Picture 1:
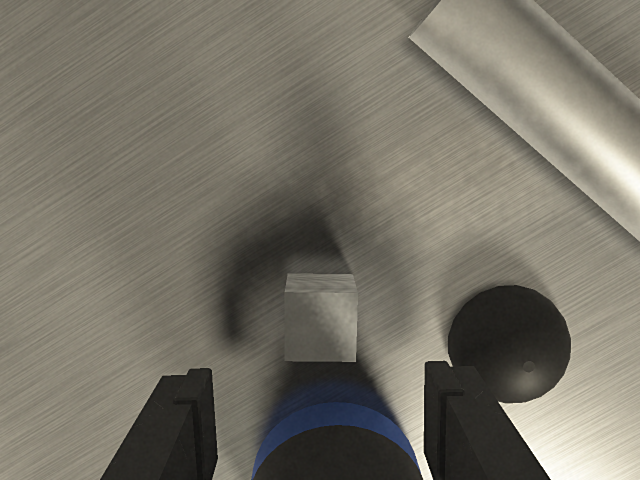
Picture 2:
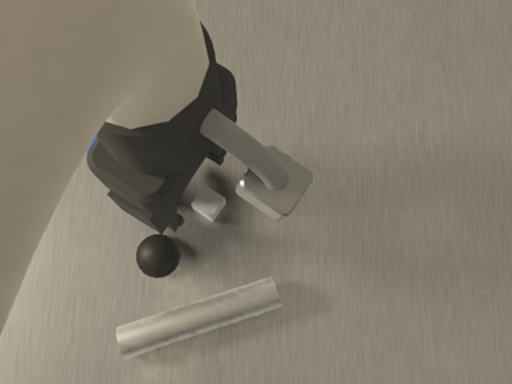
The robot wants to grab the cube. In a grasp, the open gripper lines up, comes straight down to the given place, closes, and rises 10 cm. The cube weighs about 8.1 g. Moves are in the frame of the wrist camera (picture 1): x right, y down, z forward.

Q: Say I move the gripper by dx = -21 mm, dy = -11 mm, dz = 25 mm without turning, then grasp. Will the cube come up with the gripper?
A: No.
